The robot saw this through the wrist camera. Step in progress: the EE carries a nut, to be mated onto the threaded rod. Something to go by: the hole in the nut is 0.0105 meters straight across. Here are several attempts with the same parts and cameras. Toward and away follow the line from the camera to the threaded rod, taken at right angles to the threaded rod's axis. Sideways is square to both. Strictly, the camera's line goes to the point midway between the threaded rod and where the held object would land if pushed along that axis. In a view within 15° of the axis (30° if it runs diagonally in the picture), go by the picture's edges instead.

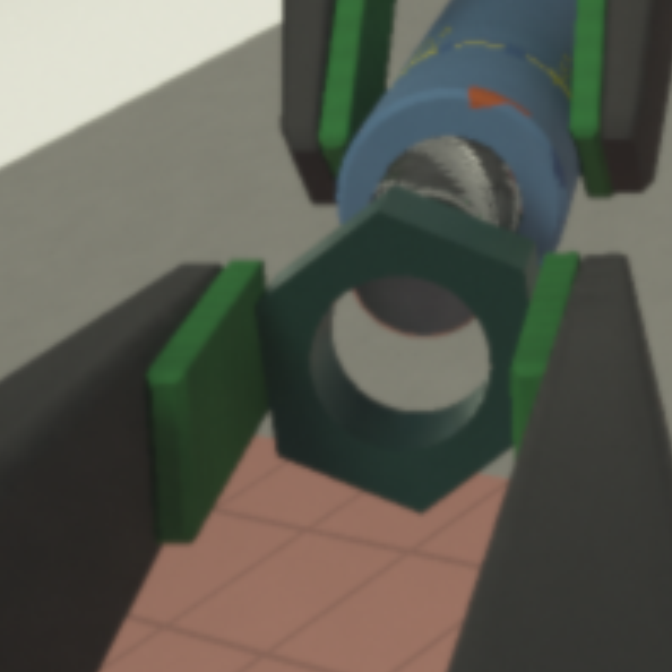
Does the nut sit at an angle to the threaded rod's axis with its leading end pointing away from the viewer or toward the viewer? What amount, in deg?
2 degrees away
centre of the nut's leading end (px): [417, 328]
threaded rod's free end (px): [421, 265]
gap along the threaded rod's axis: 1.6 mm

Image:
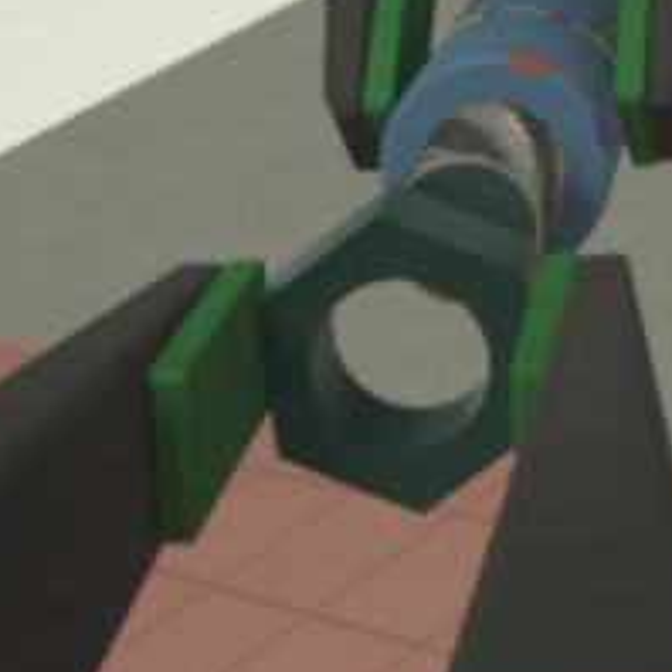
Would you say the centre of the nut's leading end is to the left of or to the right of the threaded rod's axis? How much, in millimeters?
0.2 mm left
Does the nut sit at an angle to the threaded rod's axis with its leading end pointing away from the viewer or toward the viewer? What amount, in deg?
1 degree away
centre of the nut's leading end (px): [418, 325]
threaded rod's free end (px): [465, 232]
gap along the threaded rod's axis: 0.9 mm

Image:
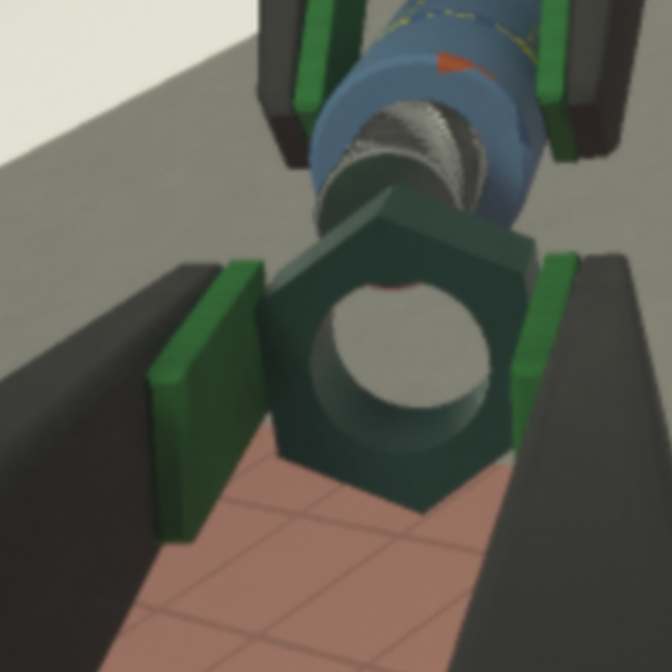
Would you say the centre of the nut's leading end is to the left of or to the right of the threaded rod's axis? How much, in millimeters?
4.6 mm right
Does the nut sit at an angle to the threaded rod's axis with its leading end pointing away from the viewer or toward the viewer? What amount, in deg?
0 degrees
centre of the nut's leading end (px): [418, 325]
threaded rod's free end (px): [389, 221]
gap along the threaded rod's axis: 8.5 mm

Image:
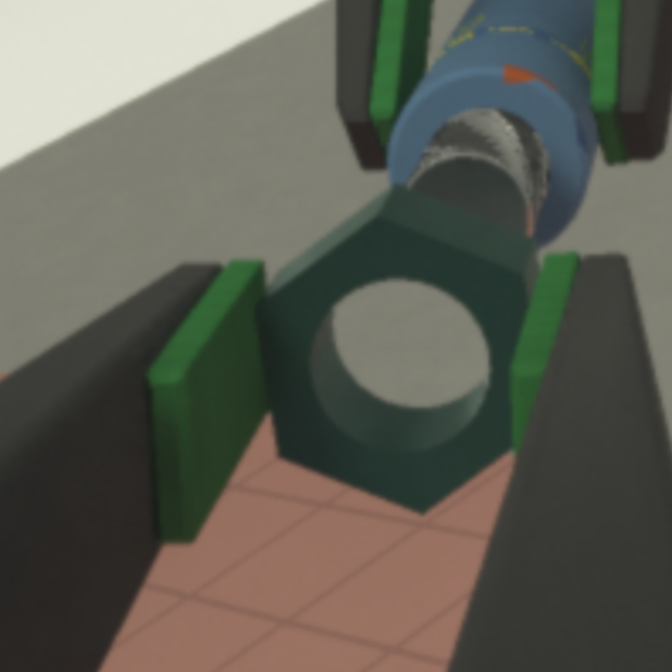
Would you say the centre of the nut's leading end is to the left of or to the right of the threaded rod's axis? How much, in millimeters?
0.0 mm
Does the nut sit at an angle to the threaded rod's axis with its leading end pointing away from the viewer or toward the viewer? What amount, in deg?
0 degrees
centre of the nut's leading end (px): [418, 325]
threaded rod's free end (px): [465, 217]
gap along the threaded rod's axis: 27.5 mm
